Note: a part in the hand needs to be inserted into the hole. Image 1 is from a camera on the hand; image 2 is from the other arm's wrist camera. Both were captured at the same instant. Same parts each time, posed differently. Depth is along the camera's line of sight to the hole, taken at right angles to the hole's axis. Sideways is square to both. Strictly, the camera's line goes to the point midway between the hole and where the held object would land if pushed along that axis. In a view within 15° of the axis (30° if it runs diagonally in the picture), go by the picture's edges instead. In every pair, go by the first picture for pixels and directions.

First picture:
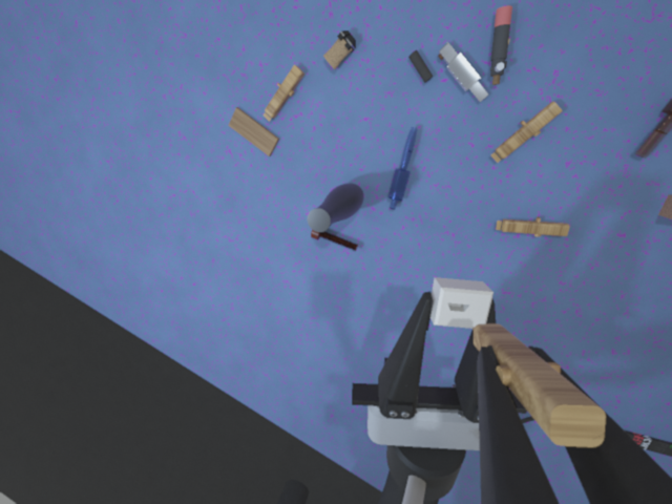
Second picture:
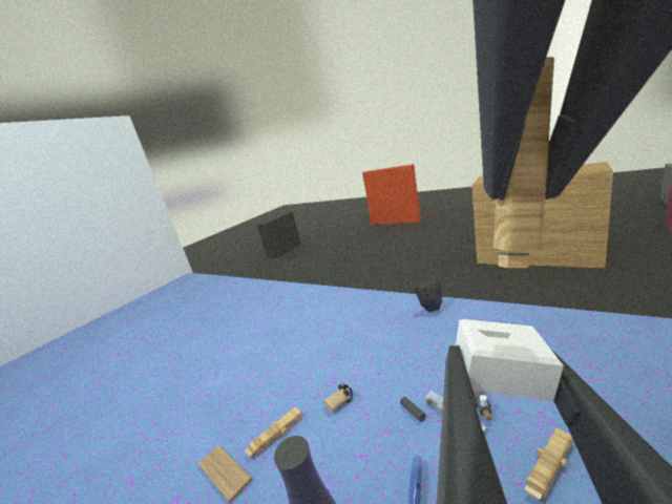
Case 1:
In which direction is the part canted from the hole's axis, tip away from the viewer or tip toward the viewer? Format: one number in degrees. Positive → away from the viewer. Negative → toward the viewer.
10
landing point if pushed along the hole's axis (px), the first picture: [464, 304]
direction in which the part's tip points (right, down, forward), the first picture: [0.11, -0.12, 0.99]

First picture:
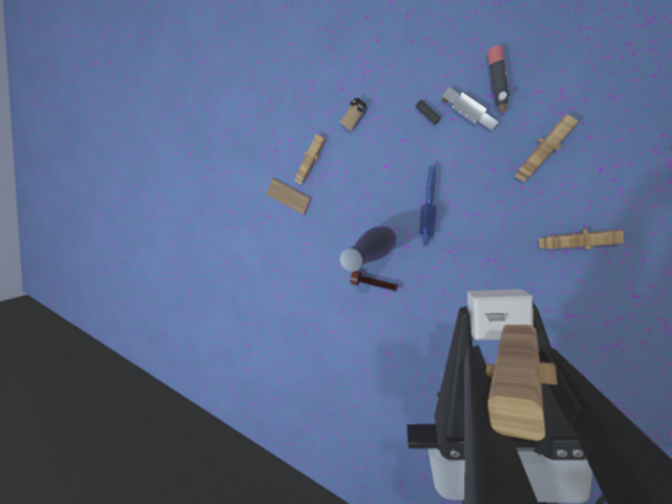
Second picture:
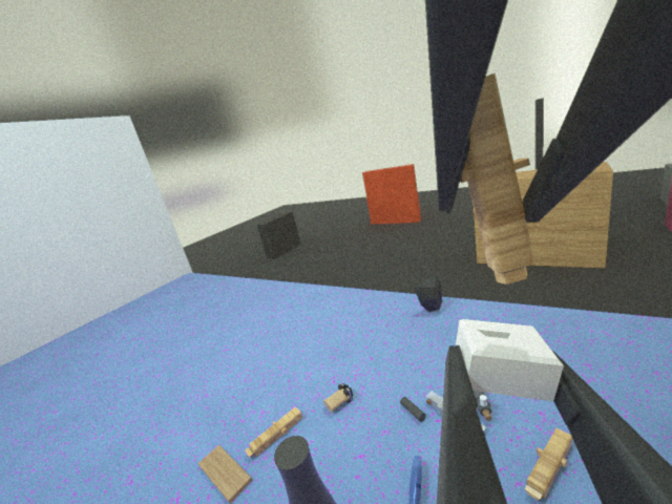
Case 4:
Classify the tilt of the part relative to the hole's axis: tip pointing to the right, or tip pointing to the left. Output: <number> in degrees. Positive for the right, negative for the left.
21
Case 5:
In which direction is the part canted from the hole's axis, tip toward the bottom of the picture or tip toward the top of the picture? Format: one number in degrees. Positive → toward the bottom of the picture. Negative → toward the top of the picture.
-2
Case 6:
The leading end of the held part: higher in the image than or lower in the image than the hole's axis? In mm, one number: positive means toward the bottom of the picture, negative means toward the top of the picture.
-0.9
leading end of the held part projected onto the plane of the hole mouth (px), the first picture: [502, 315]
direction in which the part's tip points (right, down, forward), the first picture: [0.52, -0.14, 0.84]

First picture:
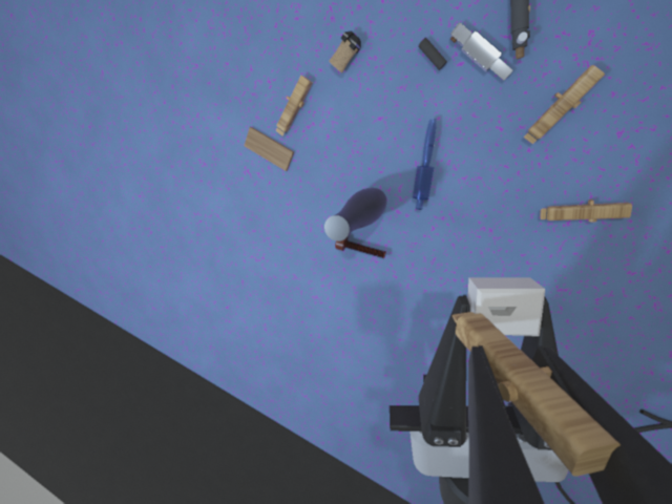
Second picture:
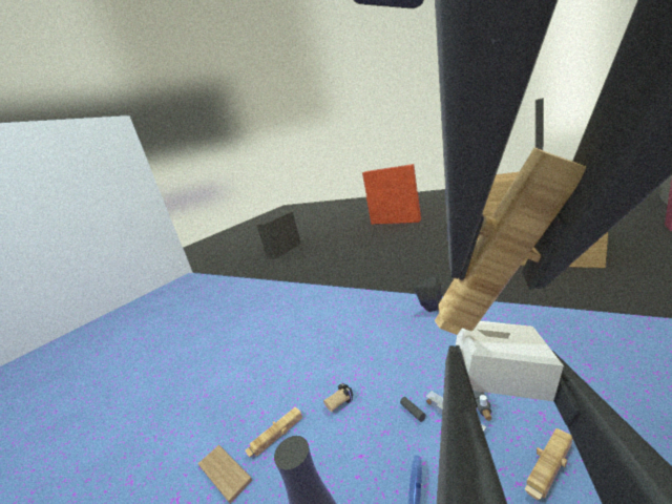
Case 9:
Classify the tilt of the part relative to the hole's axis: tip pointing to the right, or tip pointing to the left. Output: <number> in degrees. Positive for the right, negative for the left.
-10
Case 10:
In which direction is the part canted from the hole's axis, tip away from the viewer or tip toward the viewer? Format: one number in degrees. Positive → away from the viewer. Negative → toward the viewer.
-18
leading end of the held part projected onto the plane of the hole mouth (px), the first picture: [461, 315]
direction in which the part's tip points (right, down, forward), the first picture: [-0.18, -0.39, 0.90]
